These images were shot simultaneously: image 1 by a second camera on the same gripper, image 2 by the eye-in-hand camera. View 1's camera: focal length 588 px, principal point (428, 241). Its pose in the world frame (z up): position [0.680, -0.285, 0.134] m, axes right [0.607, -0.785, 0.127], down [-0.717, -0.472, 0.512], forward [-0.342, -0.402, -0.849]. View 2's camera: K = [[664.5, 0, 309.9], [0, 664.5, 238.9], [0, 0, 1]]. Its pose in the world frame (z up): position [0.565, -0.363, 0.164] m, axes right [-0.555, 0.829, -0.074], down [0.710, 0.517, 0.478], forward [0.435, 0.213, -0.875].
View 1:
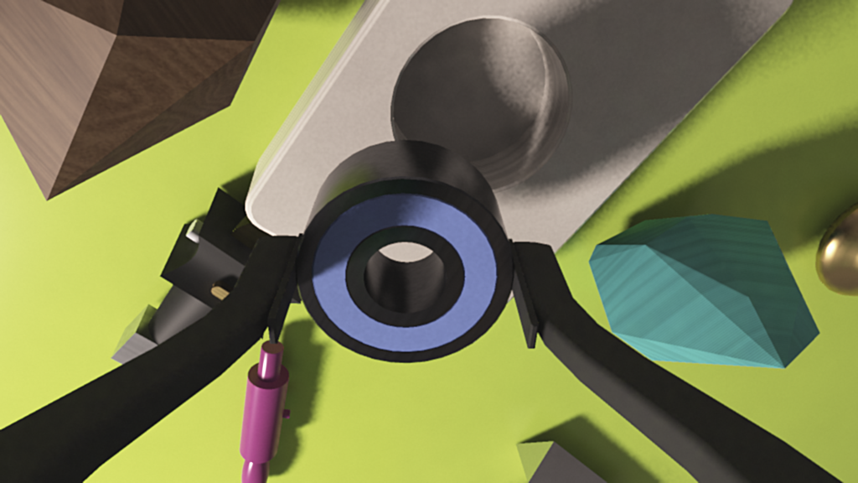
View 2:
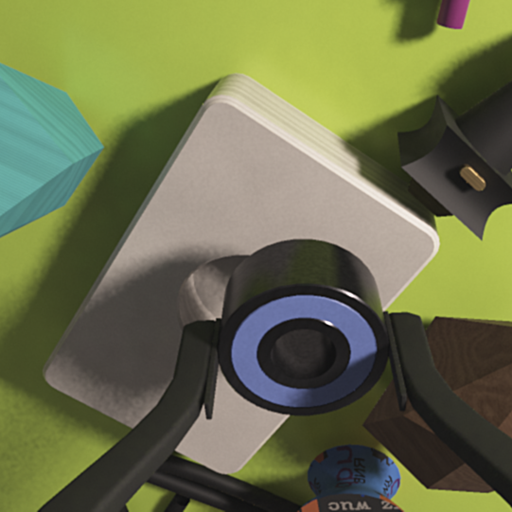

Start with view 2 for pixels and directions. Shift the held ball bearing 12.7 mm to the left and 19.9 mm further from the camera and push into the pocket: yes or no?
No. Tilt the held ball bearing's tail end 7 degrees to the left, pivoting on its leading end. Then make that move, and guide it straight in.
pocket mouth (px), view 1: (482, 112)
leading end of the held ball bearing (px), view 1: (406, 230)
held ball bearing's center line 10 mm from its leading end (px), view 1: (405, 257)
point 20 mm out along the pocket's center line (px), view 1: (506, 150)
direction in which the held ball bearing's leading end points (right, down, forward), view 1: [-0.02, -0.47, 0.88]
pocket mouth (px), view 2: (246, 315)
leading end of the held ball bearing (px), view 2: (301, 305)
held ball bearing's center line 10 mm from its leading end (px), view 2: (302, 333)
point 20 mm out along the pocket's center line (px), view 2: (232, 364)
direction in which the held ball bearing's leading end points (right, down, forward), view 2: [-0.03, -0.52, 0.86]
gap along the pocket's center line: 18.7 mm
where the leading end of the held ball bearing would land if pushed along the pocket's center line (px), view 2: (308, 263)
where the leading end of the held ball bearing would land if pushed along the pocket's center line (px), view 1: (398, 187)
